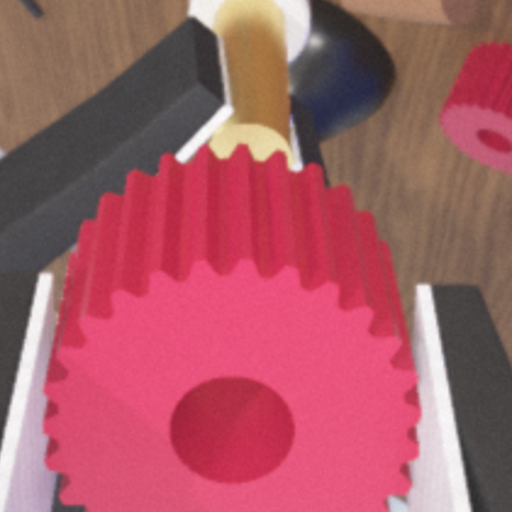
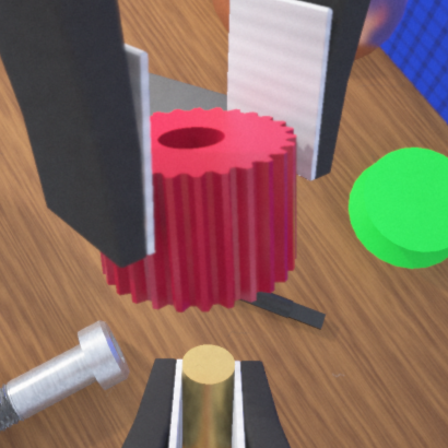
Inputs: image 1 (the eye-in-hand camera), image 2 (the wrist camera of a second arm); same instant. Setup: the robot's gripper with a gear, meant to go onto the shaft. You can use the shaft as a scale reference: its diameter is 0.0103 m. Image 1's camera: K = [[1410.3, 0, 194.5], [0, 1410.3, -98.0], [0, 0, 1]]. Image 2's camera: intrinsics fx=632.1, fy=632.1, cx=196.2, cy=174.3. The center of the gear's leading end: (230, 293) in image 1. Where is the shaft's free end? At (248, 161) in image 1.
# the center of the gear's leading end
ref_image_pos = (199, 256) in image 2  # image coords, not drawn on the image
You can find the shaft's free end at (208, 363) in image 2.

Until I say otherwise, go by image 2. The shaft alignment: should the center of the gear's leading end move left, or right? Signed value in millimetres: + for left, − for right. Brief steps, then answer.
Leading end at (199, 256), shaft at (208, 363)
Gap along the axis ≈ 25.4 mm
Pushed straight on, it lands at (198, 365)
Its miss has a component of 10.3 px left
Scale that way ≈ 5.2 px/mm
Offset = 10.3 / 5.2 = 2.0 mm
Answer: -2.0

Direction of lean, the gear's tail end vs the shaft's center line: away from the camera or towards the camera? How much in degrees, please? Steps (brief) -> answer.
Leading end at (199, 256)
20 mm back along its center line: (191, 147)
If it were straight, that would be at (199, 152)
The difference has a component of 5.6 px away from the camera
At about 2.75 px/mm, that's 5.6 / 2.75 = 2.0 mm
Its tail end leans asin(2.0 / 20) = 6° that way, so its leading end points towards the camera
Answer: 6 deg away

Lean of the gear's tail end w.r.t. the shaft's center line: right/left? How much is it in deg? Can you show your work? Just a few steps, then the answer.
Leading end at (199, 256)
20 mm back along its center line: (191, 147)
If it were straight, that would be at (199, 152)
The difference has a component of 8.1 px left
At about 6.27 px/mm, that's 8.1 / 6.27 = 1.3 mm
Its tail end leans asin(1.3 / 20) = 4° that way, so its leading end points right
Answer: 4 deg left

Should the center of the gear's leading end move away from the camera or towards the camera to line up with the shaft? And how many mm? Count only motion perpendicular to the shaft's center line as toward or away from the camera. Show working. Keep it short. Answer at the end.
Image 2: leading end at (199, 256), shaft at (208, 363)
Image 1: leading end at (230, 293), shaft at (248, 161)
Let g be the gap along the axis, d the offset away from image 2's camera, and s the offset to the right in image 2
s ≈ -2.0 mm
In image 2 it looks 17.7 mm out along the axis: 0.71 g + 0.71 d + 0.01 s = 17.7
In image 1 it looks 13.1 mm out along the axis: 0.55 g - 0.62 d + 0.56 s = 13.1
Solving: g = 25.4 mm, d = -0.4 mm
Answer: 0.4 mm away
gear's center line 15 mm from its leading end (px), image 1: (231, 383)
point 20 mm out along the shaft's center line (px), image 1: (248, 268)
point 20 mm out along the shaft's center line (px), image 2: (210, 280)
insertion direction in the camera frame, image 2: [0.00, 0.88, 0.47]
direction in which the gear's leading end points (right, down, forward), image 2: [0.06, 0.92, 0.38]
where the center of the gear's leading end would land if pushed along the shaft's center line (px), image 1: (233, 153)
